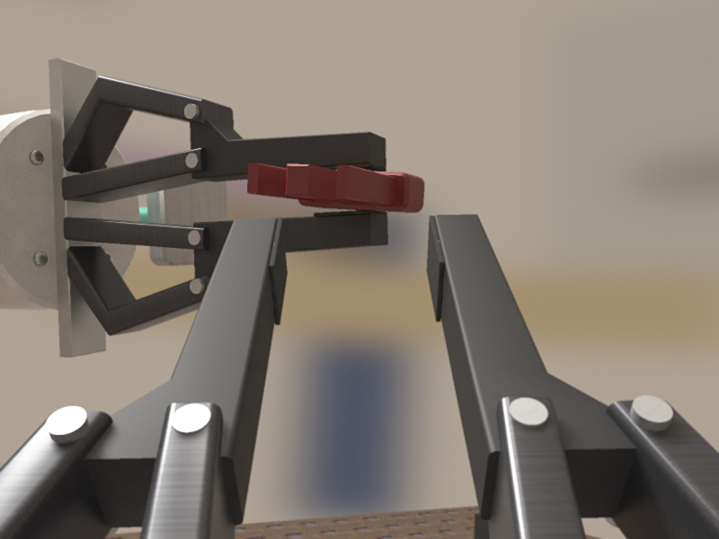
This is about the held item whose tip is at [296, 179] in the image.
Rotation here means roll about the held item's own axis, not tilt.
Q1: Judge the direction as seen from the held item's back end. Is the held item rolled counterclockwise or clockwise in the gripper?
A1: Counterclockwise
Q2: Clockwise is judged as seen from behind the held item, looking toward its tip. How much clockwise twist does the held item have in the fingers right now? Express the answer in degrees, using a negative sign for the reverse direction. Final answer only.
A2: -6
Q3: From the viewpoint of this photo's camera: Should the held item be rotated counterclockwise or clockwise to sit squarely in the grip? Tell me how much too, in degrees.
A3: 6° counterclockwise
